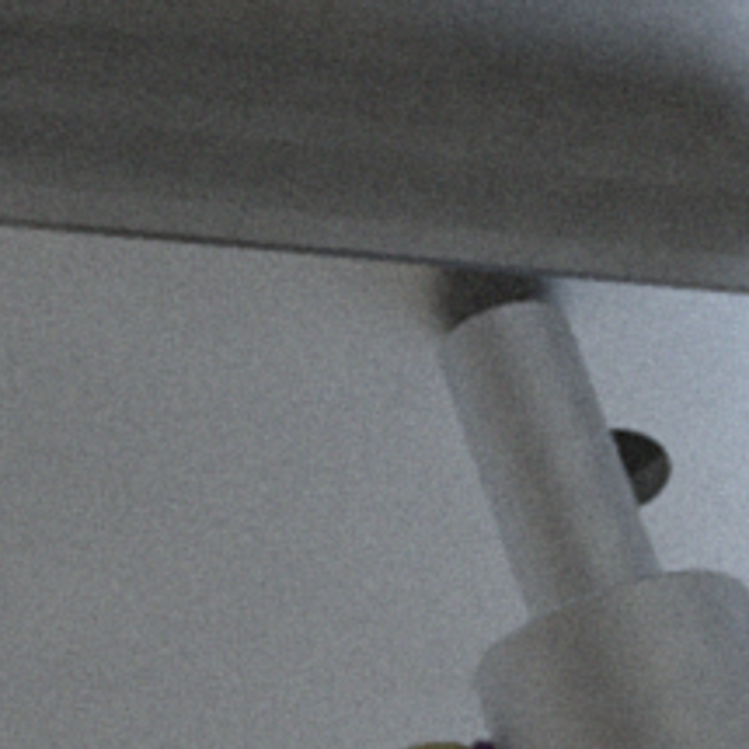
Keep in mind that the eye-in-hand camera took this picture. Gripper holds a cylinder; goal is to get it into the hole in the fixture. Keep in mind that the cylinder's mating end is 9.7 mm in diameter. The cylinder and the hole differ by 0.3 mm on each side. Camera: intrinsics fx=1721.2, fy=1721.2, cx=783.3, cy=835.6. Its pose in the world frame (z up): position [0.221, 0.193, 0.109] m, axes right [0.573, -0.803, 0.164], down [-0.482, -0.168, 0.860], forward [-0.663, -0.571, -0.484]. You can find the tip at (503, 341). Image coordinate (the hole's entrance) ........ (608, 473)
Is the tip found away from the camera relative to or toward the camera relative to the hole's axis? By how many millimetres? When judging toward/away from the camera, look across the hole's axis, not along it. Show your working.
Tip at (503, 341), hole at (608, 473)
Gap along the axis ≈ 1.9 mm
Pushed straight in, it lands at (501, 322)
Its miss has a component of 161.3 px toward the camera
Scale that way ≈ 9.44 px/mm
Offset = 161.3 / 9.44 = 17.1 mm
Answer: Toward, 17.1 mm
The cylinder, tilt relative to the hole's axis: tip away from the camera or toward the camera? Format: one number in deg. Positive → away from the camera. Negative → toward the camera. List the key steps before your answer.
If it were straight, the cylinder would be seen about 44° from end-on
It's seen about 62° from end-on
Its tail end leans 62 - 44 = 18° away from the camera, so its tip points toward the camera
Answer: -18
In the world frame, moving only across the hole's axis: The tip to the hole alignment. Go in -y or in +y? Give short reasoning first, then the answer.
Move right ≈ 6.4 mm, along [0.57, -0.82, 0.00]
Move away from the camera ≈ 17.1 mm, along [-0.82, -0.57, 0.00]
y: 6.4 × -0.82 + 17.1 × -0.57 = -15.0 mm
Answer: -y
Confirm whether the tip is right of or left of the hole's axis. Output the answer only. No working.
Left
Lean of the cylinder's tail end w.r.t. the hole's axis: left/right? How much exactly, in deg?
Right, 12 degrees
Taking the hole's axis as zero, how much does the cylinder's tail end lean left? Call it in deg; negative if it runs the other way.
-12
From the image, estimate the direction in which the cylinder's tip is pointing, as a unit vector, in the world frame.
[0.14, 0.34, -0.93]
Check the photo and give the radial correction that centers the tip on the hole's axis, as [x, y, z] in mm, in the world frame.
[-10.4, -15.0, 0.0]
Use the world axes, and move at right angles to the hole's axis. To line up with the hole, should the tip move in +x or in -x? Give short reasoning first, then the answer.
Move right ≈ 6.4 mm, along [0.57, -0.82, 0.00]
Move away from the camera ≈ 17.1 mm, along [-0.82, -0.57, 0.00]
x: 6.4 × 0.57 + 17.1 × -0.82 = -10.4 mm
Answer: -x
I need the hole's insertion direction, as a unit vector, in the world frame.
[0.00, 0.00, -1.00]
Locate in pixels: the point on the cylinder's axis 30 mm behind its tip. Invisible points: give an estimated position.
(643, 727)
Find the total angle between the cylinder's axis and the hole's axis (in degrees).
21 degrees
